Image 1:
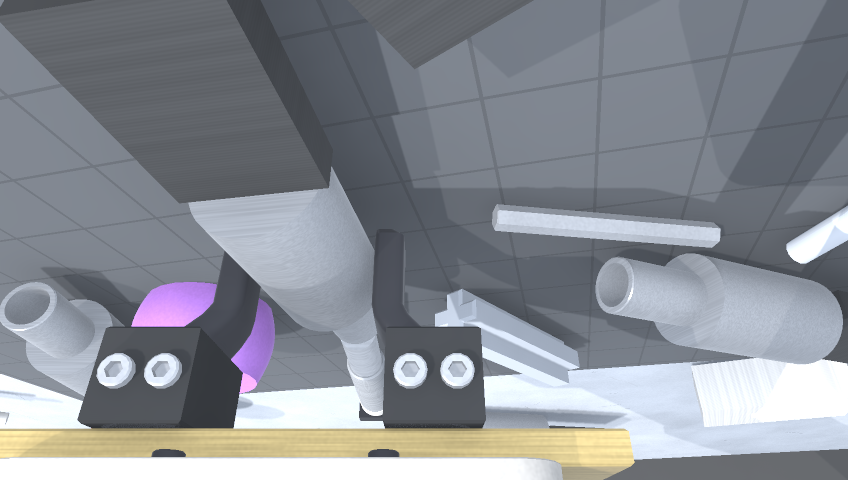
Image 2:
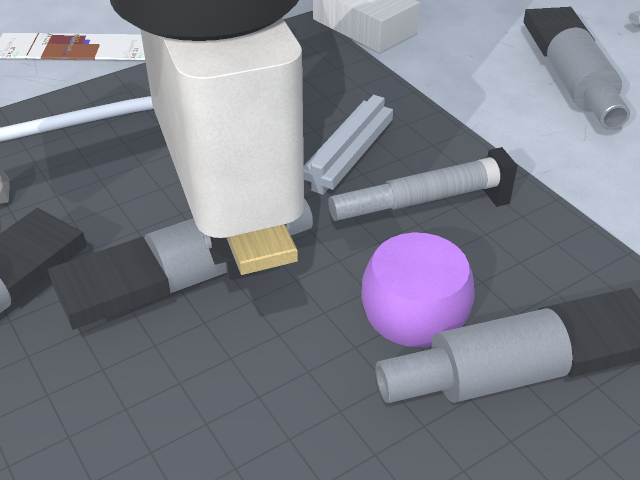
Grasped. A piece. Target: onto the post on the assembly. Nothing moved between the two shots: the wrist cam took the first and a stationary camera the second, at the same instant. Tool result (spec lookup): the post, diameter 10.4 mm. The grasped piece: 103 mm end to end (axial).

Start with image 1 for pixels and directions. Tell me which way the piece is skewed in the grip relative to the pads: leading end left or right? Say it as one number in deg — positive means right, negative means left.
10
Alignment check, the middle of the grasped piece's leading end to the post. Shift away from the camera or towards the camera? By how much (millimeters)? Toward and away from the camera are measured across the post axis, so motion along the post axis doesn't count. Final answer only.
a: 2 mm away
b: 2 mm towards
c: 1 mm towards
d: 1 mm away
d
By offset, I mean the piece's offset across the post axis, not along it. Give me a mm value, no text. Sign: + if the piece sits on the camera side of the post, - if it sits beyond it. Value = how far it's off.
1
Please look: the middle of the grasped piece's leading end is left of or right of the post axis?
right
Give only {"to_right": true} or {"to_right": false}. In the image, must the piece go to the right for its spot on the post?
{"to_right": false}
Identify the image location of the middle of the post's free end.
(357, 332)
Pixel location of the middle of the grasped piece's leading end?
(358, 318)
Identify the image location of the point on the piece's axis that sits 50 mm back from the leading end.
(288, 222)
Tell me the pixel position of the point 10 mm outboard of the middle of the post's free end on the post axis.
(353, 319)
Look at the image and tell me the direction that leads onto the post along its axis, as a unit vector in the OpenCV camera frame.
[0.00, 0.51, 0.86]
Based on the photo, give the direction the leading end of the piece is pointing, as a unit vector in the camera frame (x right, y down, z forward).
[0.17, 0.50, 0.85]
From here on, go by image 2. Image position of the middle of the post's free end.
(332, 208)
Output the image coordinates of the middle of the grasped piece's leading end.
(305, 211)
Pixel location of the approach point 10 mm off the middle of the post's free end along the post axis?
(309, 214)
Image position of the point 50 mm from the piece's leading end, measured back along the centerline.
(192, 251)
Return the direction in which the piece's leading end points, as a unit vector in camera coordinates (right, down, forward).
[0.87, -0.32, 0.36]
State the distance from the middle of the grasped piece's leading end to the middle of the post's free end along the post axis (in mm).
12 mm
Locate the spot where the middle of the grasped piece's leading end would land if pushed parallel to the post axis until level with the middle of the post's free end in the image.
(331, 205)
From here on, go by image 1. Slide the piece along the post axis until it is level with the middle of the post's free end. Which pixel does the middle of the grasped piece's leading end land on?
(362, 334)
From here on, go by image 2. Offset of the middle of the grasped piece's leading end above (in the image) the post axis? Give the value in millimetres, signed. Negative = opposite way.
1
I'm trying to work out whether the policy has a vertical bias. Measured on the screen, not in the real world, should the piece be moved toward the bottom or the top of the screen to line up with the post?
Bottom
